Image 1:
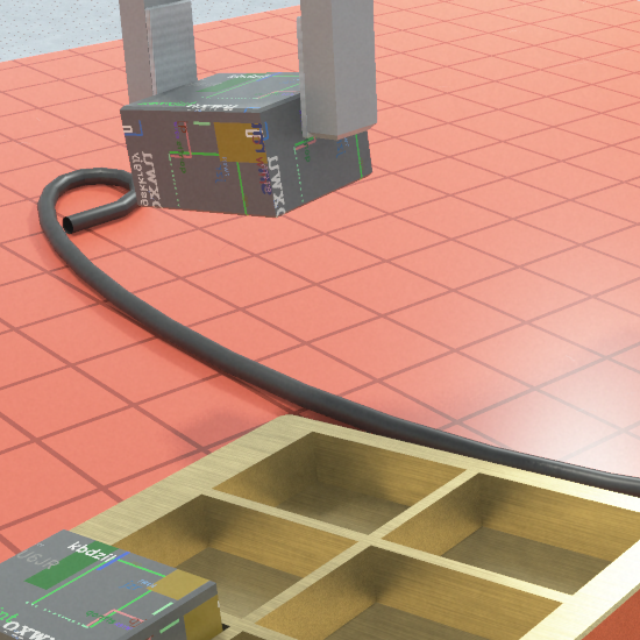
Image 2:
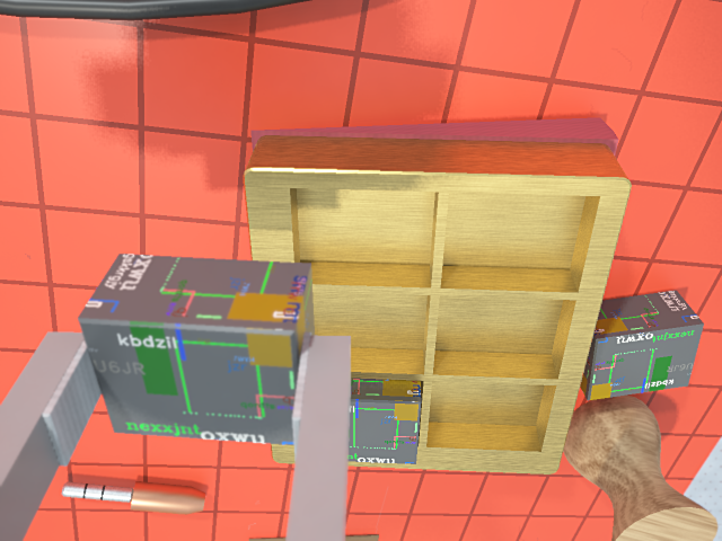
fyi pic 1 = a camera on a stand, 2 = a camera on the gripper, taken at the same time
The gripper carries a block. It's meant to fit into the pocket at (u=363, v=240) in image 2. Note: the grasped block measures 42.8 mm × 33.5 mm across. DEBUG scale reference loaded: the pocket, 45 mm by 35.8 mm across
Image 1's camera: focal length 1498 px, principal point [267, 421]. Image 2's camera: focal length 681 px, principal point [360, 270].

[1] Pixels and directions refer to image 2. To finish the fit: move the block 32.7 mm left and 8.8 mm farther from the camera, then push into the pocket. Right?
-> Not yet. That move goes the wrong way. Swing the block's tail end 2° closer to the camera, pivoting on its leading end. Shift the block 32.7 mm right and 8.8 mm farther from the camera. Then push it straight in.
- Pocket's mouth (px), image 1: [338, 479]
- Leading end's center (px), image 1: [254, 191]
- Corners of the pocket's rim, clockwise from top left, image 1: [211, 488], [312, 431], [467, 469], [368, 535]
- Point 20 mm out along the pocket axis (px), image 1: [330, 396]
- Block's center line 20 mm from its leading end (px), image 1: [240, 104]
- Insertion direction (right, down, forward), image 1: [0.11, 0.92, 0.39]
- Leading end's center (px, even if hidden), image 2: [223, 315]
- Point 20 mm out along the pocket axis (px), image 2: [360, 276]
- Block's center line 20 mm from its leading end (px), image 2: [200, 376]
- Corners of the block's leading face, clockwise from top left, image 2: [123, 254], [308, 263], [314, 369], [149, 359]
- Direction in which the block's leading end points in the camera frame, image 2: [0.08, -0.59, 0.80]
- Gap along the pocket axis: 59.3 mm
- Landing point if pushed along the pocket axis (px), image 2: [265, 194]
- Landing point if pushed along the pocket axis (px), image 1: [281, 429]
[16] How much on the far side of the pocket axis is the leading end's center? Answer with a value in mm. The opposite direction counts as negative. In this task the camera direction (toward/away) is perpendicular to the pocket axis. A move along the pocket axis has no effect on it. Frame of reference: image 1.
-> +31.7
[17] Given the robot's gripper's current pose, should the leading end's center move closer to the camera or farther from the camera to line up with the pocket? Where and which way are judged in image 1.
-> Closer
